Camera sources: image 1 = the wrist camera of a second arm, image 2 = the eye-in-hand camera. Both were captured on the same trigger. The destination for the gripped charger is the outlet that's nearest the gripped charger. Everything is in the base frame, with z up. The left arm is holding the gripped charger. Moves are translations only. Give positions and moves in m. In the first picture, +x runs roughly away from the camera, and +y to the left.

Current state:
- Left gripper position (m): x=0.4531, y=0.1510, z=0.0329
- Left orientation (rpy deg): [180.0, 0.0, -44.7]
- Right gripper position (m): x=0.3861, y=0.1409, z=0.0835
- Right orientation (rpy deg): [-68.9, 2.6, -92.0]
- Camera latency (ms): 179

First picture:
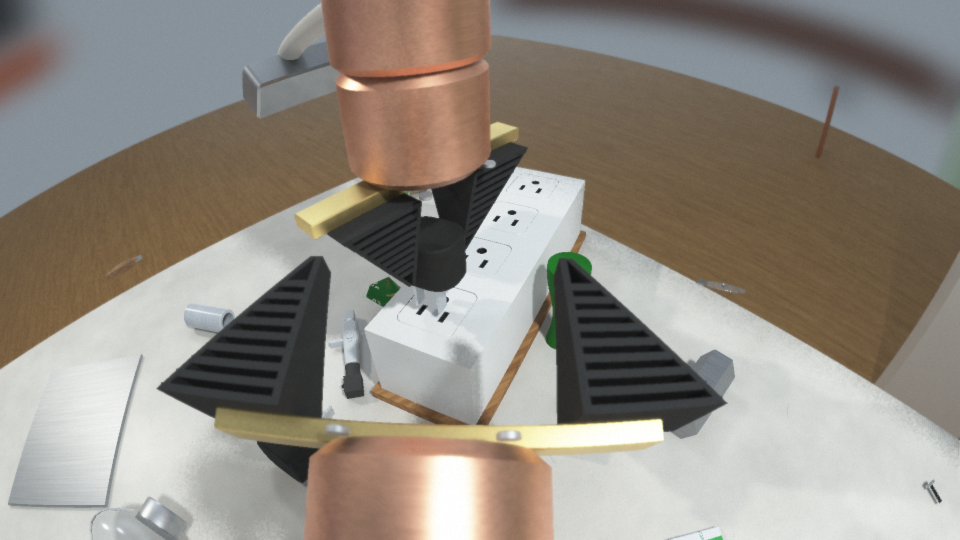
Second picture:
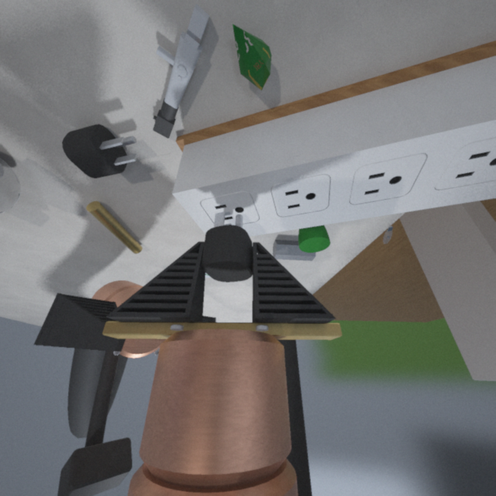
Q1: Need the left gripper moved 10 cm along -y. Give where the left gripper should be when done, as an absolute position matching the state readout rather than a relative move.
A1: x=0.4531, y=0.0510, z=0.0329
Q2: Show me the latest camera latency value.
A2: 179 ms
